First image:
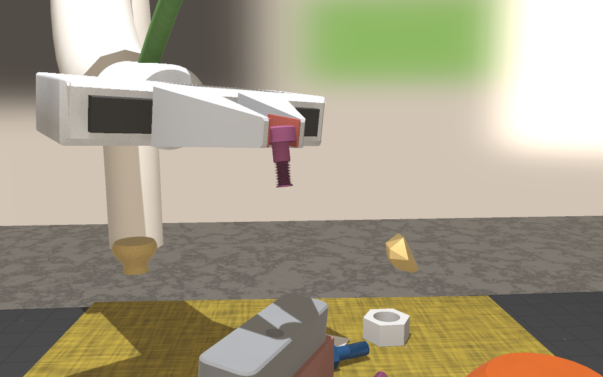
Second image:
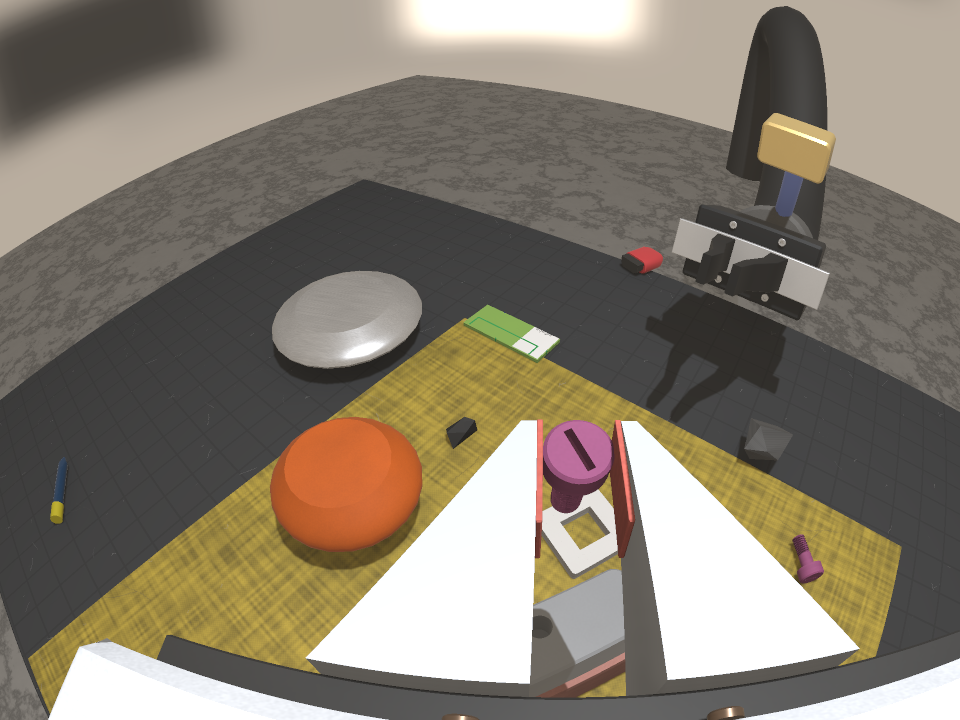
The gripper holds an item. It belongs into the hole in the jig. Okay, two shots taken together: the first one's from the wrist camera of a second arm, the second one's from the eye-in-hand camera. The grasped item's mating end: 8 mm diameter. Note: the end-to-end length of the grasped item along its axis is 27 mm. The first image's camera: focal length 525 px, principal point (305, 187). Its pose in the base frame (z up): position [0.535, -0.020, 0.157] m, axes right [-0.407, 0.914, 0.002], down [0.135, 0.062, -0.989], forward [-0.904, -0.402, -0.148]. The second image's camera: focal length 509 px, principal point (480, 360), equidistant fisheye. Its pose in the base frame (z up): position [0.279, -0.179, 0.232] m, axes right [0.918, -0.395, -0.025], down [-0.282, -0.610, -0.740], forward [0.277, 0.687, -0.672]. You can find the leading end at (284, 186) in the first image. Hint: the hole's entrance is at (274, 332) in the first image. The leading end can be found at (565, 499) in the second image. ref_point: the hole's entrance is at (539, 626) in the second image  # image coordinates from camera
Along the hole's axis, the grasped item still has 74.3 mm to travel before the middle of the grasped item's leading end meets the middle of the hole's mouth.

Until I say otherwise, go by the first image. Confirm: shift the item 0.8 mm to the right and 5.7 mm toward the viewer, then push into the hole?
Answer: No. That move goes the wrong way. Tilt the item's rear end 10 degrees to the right and 10 degrees toward the viewer, pivoting on its leading end. Move the item 0.8 mm to the right and 5.7 mm away from the viewer. Then guide it straight in.
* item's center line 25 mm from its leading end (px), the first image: (278, 131)
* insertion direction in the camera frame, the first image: [-0.08, 0.98, 0.18]
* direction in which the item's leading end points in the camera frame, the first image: [0.10, 0.99, 0.02]
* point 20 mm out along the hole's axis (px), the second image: (541, 604)
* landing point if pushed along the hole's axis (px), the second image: (551, 617)
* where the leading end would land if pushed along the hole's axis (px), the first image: (272, 338)
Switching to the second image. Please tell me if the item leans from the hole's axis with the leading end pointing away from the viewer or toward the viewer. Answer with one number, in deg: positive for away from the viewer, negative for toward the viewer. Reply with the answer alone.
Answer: 14
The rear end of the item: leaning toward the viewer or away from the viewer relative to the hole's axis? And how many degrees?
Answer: toward, 14 degrees
